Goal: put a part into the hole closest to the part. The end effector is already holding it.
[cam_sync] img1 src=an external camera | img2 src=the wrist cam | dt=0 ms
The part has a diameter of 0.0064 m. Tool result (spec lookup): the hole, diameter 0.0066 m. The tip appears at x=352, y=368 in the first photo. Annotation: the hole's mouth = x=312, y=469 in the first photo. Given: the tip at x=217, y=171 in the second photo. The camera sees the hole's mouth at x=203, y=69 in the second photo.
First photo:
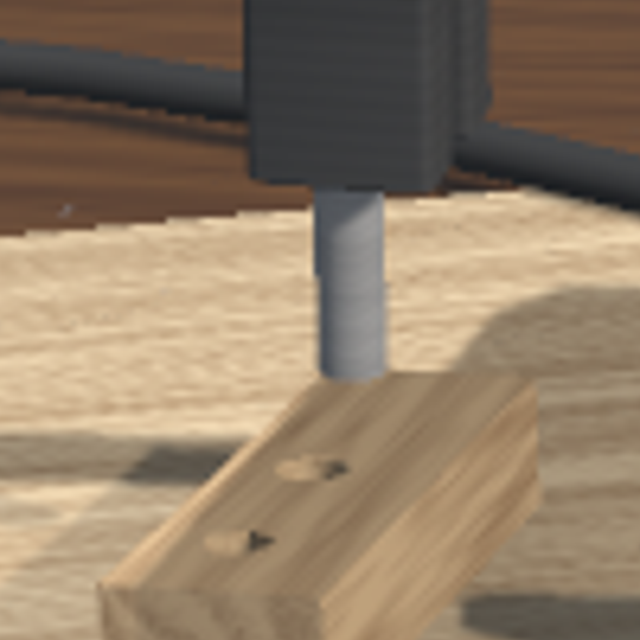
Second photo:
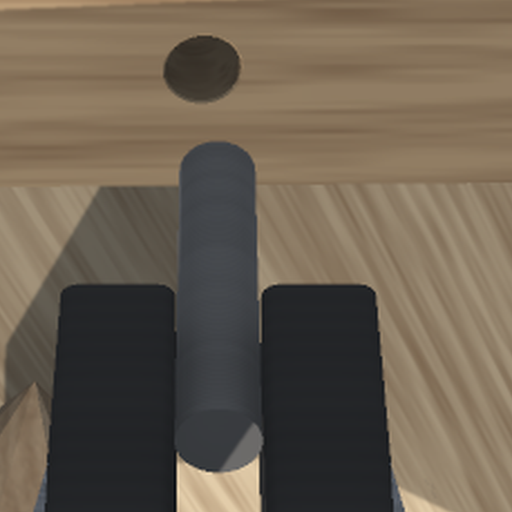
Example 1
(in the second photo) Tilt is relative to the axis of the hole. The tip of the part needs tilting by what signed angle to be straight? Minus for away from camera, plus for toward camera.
-2°
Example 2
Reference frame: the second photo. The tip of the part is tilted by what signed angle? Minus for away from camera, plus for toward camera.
+2°
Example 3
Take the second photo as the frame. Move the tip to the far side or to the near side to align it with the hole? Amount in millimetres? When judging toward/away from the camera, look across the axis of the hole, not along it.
4.1 mm to the near side
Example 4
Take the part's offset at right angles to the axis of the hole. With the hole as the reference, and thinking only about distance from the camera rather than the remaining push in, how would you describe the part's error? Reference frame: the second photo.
Further from the camera than the target
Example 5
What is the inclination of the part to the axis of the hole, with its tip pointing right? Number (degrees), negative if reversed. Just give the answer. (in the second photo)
6
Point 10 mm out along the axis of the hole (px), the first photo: x=307, y=365
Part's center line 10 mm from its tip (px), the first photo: x=350, y=266
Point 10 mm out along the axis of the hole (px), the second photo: x=213, y=132
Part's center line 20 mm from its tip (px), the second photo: x=218, y=328
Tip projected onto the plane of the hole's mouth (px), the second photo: x=207, y=109
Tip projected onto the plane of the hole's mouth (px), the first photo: x=356, y=470
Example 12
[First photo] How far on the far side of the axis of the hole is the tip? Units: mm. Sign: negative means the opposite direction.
-0.8
